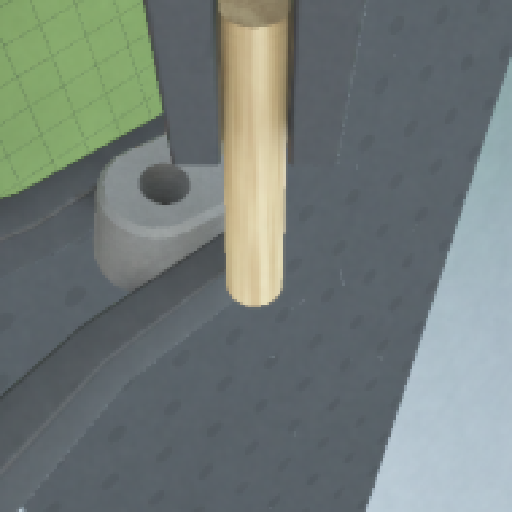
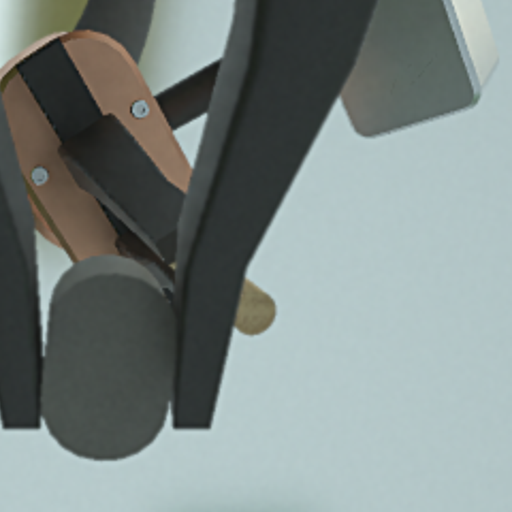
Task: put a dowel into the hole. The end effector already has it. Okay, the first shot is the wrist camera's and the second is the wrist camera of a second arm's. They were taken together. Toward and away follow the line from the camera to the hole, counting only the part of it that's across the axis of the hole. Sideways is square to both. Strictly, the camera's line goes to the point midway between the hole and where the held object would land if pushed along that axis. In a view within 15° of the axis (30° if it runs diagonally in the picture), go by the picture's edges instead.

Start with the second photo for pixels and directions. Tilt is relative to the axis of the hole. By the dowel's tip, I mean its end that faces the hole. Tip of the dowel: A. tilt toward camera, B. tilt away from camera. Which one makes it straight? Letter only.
A
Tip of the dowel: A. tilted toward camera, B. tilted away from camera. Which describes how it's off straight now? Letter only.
B
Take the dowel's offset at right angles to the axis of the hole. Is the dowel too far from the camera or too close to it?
Too far from the camera, by 12.6 mm.
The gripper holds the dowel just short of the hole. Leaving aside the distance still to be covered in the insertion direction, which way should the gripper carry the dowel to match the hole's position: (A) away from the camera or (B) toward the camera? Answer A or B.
B
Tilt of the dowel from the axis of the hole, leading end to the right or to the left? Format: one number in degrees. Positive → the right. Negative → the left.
5
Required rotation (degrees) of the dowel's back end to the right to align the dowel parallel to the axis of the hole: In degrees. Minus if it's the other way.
5
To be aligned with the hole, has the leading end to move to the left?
Yes
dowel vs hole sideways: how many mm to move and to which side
19.9 mm, left
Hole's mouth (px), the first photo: (164, 183)
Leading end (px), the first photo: (254, 283)
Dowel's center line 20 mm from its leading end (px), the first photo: (254, 179)
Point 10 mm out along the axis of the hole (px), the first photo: (170, 140)
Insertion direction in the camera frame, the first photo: [-0.14, 0.70, 0.70]
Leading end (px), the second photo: (254, 313)
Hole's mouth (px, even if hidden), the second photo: (107, 320)
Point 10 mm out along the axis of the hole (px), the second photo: (104, 305)
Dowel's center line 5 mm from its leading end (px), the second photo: (243, 304)
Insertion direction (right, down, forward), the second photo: [0.05, 0.30, -0.95]
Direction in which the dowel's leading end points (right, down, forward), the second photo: [0.19, 0.38, -0.91]
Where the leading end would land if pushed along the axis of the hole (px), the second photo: (262, 322)
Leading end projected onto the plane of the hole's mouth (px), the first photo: (248, 305)
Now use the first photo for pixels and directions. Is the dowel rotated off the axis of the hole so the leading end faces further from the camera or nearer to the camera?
Nearer
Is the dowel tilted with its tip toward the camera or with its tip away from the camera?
It's tilted 4° with its tip toward the camera.
